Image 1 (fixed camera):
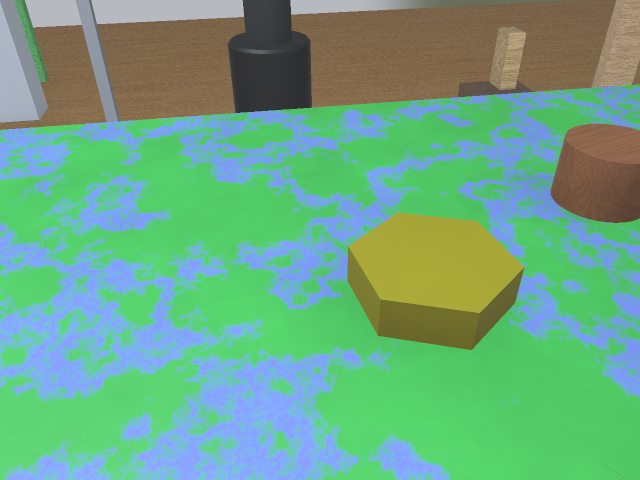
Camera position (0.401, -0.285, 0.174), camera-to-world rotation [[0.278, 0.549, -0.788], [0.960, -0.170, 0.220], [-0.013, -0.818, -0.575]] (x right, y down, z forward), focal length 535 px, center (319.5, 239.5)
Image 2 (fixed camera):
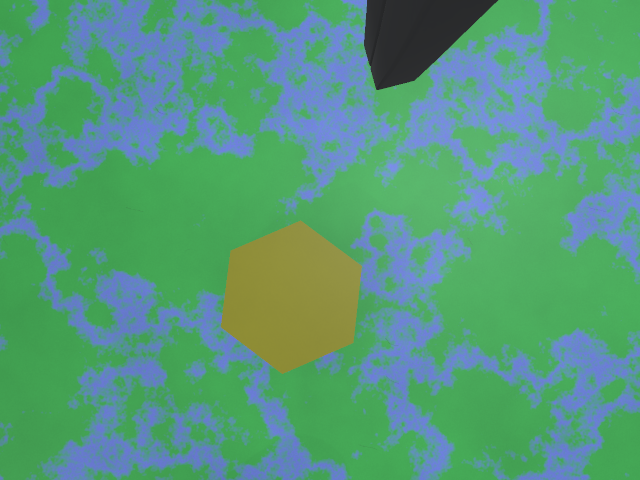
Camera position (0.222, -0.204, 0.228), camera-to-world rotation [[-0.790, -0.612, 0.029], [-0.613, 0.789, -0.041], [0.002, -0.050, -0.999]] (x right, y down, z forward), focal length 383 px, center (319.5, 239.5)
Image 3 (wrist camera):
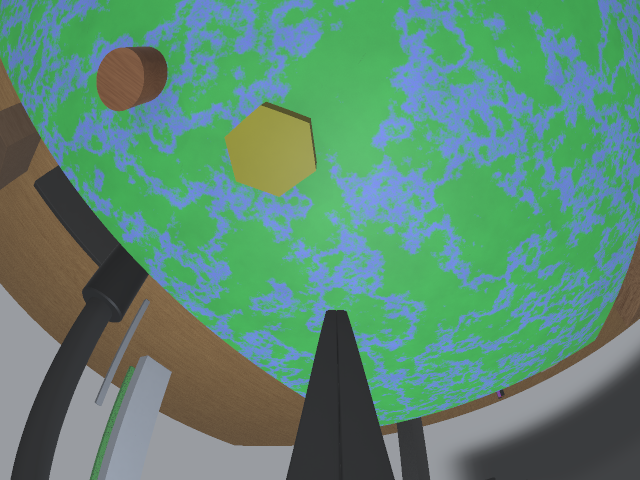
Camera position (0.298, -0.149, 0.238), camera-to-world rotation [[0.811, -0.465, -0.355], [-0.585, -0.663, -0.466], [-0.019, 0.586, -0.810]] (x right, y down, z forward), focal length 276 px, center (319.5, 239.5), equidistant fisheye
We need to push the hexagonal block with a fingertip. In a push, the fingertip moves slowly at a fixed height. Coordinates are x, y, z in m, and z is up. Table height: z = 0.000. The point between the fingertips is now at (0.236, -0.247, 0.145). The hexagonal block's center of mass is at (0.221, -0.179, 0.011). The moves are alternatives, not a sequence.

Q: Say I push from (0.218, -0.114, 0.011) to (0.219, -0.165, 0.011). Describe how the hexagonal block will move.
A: It slides along with almost no turn.

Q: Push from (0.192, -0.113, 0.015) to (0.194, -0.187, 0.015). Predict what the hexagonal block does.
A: It slides, and turns counterclockwise by about 35° (seen from above).

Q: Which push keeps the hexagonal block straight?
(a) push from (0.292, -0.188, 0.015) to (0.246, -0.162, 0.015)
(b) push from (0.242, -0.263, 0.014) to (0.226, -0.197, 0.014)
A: (b)

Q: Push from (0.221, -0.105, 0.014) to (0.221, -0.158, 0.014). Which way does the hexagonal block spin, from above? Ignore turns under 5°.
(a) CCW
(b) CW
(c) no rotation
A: c

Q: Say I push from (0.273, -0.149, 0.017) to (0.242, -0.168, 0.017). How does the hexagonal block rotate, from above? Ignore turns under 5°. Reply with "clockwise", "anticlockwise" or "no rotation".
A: no rotation

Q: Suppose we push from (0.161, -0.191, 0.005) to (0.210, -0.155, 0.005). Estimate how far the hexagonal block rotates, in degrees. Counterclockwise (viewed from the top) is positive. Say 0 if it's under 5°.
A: -36

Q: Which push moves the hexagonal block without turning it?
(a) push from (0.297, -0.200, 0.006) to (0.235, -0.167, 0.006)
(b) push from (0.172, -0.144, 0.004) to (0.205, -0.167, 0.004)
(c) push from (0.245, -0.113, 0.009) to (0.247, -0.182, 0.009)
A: (b)

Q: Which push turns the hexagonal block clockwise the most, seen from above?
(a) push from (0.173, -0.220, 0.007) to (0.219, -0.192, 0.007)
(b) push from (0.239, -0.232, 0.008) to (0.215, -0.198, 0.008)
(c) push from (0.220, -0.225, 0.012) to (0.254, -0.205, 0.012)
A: (b)
